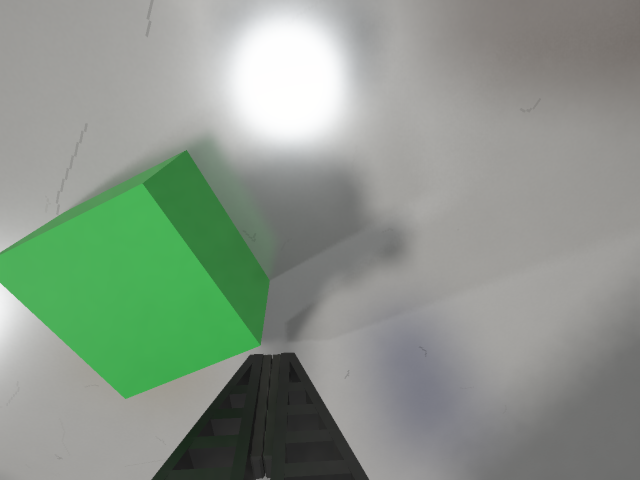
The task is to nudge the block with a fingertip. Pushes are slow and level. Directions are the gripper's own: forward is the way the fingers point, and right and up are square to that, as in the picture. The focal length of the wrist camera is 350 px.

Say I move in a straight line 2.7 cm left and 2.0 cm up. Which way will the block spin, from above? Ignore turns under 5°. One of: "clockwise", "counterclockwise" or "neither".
clockwise

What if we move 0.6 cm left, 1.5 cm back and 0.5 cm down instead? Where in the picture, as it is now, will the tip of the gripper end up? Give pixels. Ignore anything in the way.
[243, 426]
